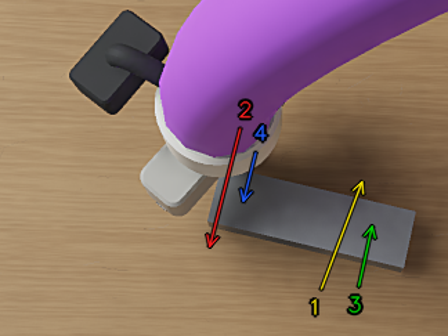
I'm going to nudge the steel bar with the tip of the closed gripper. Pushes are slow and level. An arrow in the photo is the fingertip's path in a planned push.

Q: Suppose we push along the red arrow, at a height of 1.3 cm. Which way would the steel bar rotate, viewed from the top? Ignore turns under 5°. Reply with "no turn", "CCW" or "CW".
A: CCW
